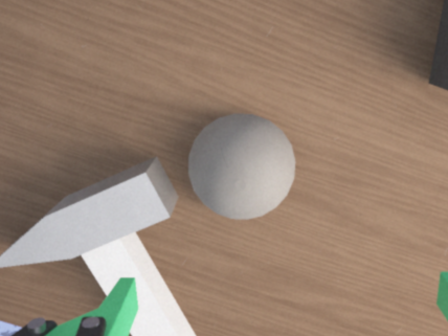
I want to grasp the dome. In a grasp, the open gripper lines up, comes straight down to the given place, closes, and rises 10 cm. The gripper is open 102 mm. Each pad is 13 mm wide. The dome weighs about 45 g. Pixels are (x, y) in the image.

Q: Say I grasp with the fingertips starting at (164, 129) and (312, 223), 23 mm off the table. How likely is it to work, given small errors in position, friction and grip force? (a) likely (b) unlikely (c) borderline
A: b
